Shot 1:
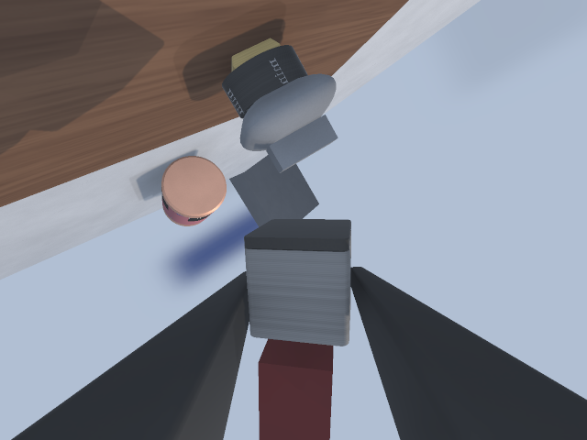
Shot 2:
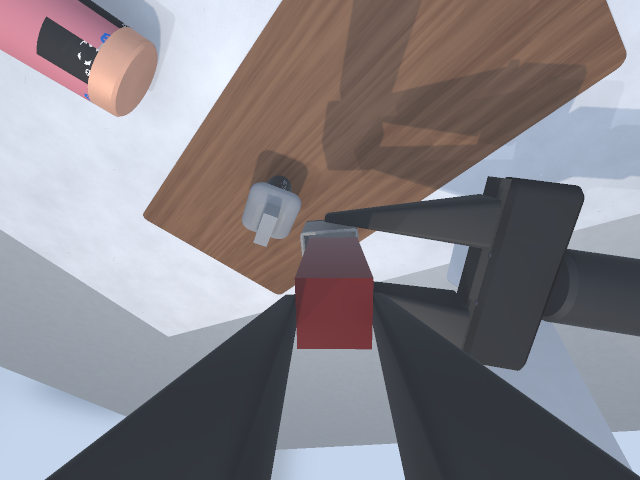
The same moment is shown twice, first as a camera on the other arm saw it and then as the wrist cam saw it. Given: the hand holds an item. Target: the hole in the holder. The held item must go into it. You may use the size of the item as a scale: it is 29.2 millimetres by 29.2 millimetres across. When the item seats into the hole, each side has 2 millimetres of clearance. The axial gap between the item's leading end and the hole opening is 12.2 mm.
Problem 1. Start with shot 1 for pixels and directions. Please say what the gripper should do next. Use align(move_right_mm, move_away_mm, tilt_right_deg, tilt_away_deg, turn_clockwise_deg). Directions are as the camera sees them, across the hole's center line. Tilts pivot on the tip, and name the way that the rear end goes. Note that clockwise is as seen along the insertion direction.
align(2.9, 1.3, 3, -1, -4)
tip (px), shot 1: (299, 343)
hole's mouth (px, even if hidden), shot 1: (305, 316)
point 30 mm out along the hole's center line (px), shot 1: (307, 377)
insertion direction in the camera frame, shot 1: [-0.03, -0.98, -0.17]
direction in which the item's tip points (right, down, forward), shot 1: [0.01, -0.98, -0.19]
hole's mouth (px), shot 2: (330, 258)
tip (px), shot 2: (333, 260)
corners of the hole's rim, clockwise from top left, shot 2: (303, 235), (354, 232), (357, 279), (308, 282)
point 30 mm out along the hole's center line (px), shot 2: (330, 274)
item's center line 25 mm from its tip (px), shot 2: (333, 272)
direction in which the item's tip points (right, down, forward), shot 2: [0.04, -0.21, 0.98]
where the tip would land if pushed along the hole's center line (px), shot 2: (333, 254)
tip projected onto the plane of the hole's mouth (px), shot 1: (298, 318)
